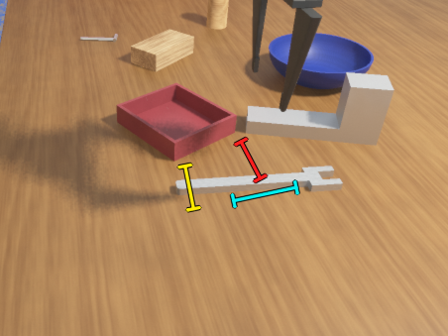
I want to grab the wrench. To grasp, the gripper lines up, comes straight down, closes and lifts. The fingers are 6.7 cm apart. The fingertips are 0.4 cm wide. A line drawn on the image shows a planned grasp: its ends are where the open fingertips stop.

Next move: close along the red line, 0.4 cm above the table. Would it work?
No.
